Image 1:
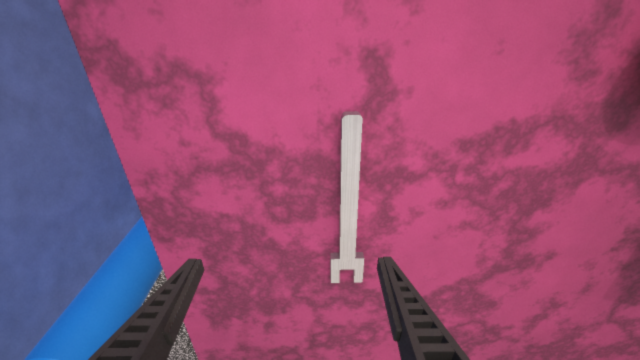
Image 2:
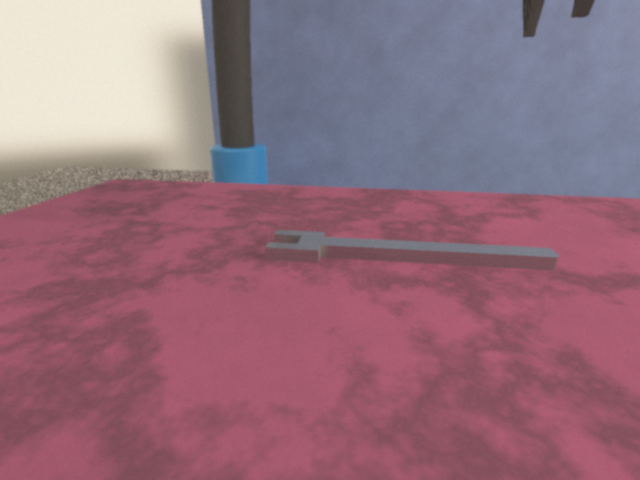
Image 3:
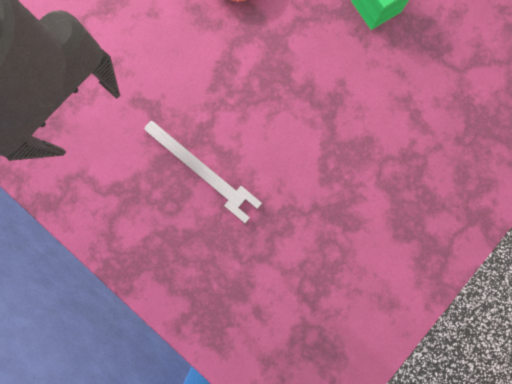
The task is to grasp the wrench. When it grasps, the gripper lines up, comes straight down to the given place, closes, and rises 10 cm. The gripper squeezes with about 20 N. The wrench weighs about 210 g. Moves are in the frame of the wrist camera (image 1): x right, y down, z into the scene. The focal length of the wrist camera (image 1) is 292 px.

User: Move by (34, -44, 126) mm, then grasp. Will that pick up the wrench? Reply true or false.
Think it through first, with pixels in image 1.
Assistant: Open fingertips: (307, 165) and (389, 164)
Their height above the table: 5 mm
Way in: clear.
The fingers overlap it by 4 mm from their tips.
Width at the pads: 14 mm
Once gripped, the pads press on it head-on.
Weight: about 210 g
Center of mass: (348, 218), 55 mm horizontally from the middle of where it's gripped
The pads can hold that.
Answer: true
